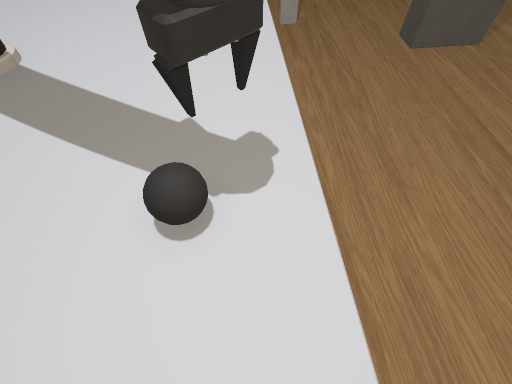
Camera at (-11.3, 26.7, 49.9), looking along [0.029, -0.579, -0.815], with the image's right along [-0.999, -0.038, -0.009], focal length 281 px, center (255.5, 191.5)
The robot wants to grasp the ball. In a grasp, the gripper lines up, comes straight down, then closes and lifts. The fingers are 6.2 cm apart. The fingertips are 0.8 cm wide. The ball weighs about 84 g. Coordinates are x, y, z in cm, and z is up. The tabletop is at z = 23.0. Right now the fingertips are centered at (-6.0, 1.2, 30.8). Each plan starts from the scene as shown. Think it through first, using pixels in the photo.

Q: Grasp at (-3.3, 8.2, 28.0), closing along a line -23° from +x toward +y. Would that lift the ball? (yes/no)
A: Open fingertips: (161, 156) and (212, 175)
Their height above the table: 5.0 cm
Way in: clear.
The fingers overlap it by 0.7 cm from their tips.
They meet a corner or a slope.
That's too steep for friction to hold.
Answer: no

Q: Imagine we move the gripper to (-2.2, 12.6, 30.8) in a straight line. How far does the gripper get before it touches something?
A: Path of the gripper's tip: (217, 101) to (157, 183)
Height above the table: 7.8 cm to 7.8 cm
Nothing is in the way.
Answer: All the way

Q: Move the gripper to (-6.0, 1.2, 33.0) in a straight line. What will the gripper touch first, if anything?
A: Path of the gripper's tip: (217, 101) to (214, 83)
Height above the table: 7.8 cm to 10.0 cm
Nothing is in the way.
Answer: Nothing

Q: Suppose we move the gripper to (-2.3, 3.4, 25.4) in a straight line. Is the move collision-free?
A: Path of the gripper's tip: (217, 101) to (190, 149)
Height above the table: 7.8 cm to 2.4 cm
Nothing is in the way.
Answer: Yes
